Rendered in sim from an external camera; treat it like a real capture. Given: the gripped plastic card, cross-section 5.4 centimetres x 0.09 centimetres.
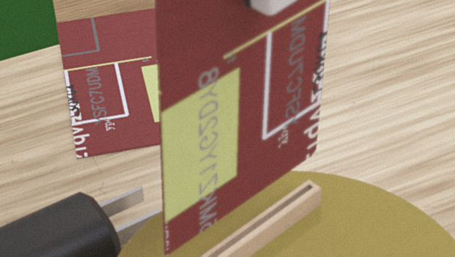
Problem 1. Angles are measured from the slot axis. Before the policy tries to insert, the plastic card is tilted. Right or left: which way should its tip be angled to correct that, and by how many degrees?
Right, 3 degrees

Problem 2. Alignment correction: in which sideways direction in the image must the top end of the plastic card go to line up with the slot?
Left

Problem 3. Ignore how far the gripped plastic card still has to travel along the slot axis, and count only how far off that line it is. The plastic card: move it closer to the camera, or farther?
Farther

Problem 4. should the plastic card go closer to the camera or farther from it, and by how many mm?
farther from the camera, 1.8 mm

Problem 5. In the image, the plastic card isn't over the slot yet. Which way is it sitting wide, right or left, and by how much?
Right, 1.4 mm

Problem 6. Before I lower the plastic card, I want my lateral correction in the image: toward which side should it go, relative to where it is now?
The left.

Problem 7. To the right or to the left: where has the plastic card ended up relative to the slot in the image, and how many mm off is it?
To the right, 1.4 mm
